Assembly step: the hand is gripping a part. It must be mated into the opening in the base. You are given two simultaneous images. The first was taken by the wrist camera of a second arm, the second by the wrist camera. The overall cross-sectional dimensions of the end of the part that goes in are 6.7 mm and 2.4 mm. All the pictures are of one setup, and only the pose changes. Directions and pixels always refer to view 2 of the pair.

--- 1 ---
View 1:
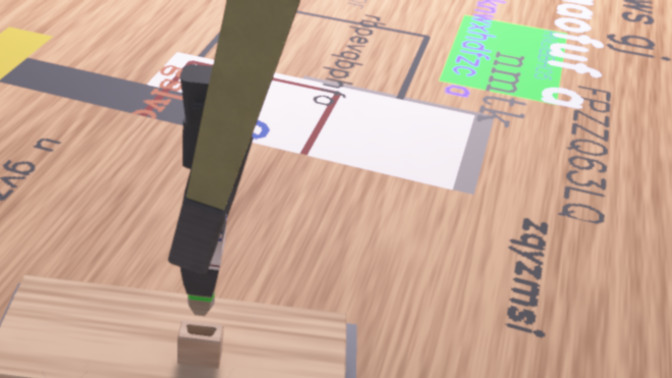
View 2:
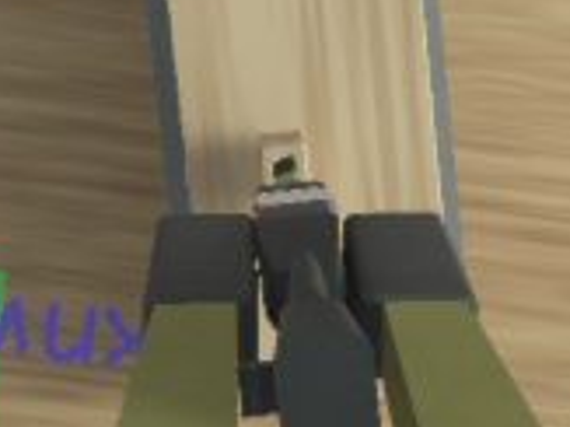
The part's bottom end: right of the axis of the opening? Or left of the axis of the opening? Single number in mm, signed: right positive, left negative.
0.0
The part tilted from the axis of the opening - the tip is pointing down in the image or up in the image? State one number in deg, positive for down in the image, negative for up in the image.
0
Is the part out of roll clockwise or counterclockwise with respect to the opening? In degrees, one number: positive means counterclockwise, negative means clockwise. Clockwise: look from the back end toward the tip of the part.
0
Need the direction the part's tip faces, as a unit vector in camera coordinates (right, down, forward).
[0.01, -0.06, 1.00]
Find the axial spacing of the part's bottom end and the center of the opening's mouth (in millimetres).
5.6 mm

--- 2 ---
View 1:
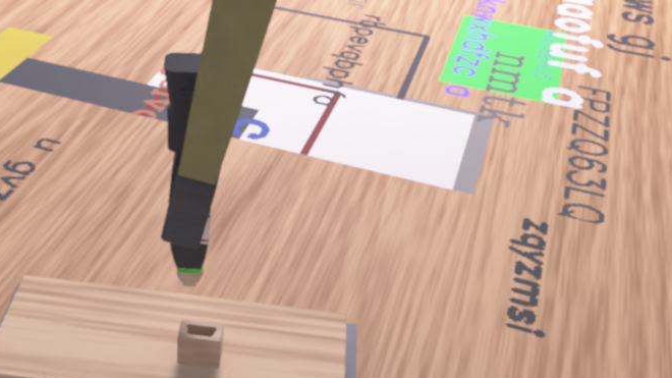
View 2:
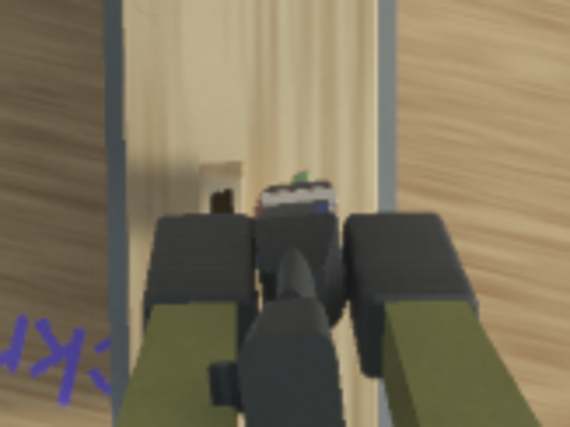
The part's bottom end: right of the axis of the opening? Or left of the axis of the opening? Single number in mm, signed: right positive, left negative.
11.1
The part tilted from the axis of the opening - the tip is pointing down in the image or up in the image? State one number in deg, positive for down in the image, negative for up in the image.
0
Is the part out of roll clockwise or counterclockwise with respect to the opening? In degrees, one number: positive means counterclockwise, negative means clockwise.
6
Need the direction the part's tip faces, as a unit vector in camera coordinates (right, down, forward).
[0.08, -0.06, 0.99]
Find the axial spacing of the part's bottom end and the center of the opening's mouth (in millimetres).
4.7 mm

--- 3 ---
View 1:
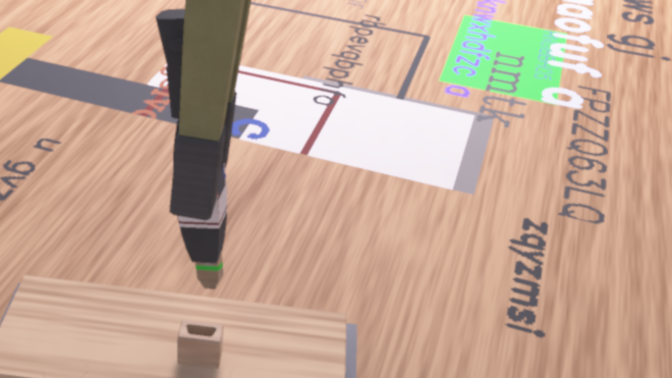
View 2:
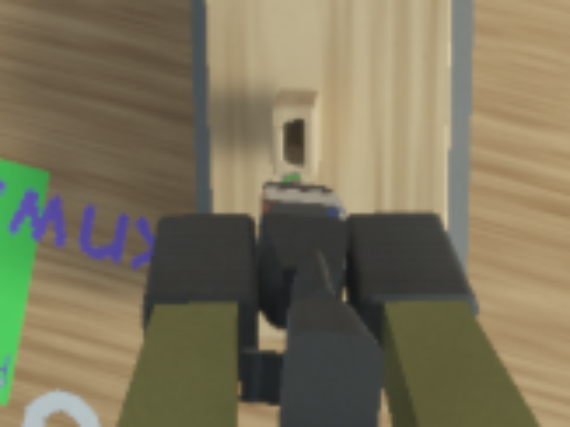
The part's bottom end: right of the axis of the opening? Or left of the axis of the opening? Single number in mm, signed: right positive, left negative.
1.1
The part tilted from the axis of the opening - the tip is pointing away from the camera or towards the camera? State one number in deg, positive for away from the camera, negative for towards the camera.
10
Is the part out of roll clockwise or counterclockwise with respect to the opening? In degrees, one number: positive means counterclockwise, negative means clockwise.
-5
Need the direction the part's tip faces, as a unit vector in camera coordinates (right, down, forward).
[0.01, -0.06, 1.00]
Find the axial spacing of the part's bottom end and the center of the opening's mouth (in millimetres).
14.2 mm

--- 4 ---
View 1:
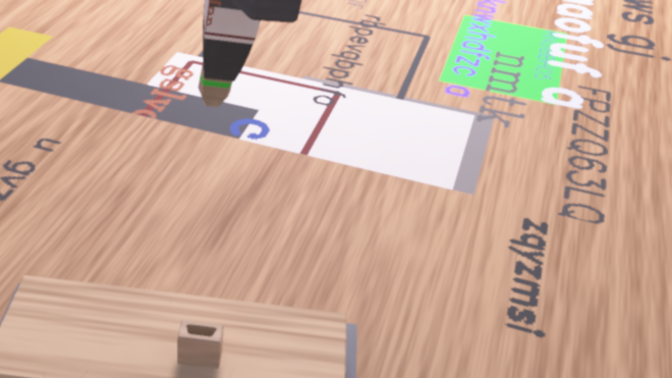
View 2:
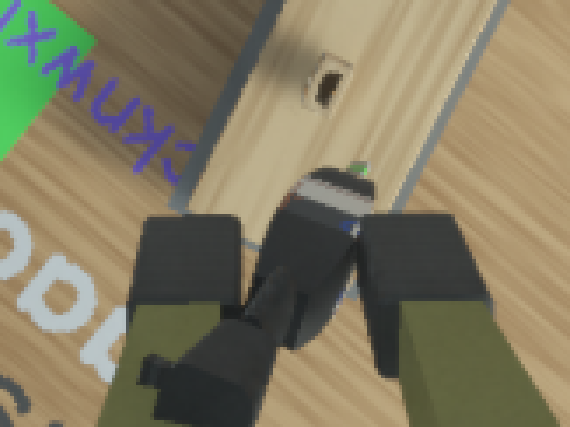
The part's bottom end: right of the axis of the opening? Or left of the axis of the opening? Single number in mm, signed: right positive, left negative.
4.1
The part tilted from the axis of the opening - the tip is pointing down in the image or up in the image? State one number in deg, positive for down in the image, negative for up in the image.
-4
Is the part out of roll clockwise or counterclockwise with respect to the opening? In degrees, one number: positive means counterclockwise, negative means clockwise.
10
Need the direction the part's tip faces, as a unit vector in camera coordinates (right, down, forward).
[0.30, -0.15, 0.94]
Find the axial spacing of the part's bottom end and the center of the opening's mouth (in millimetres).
60.8 mm

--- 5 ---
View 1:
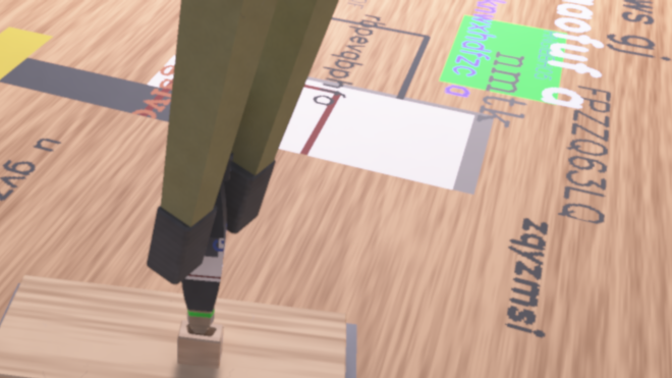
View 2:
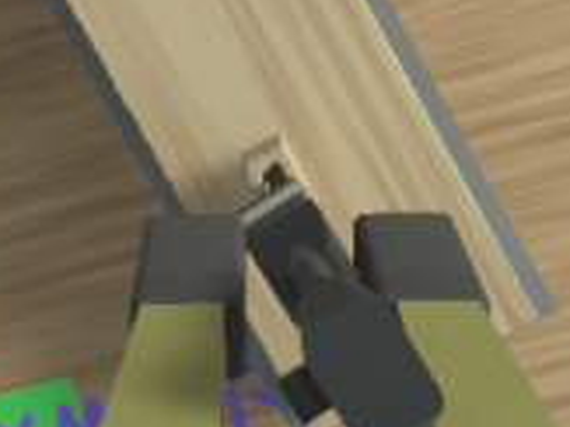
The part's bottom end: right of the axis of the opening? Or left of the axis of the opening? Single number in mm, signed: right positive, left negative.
-2.0
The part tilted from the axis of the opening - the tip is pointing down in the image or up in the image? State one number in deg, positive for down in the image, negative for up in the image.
3
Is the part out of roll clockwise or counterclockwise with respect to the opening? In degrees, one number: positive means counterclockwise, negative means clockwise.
3
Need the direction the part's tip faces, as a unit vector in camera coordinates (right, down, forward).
[-0.09, 0.00, 1.00]
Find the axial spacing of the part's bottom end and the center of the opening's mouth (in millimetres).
1.8 mm
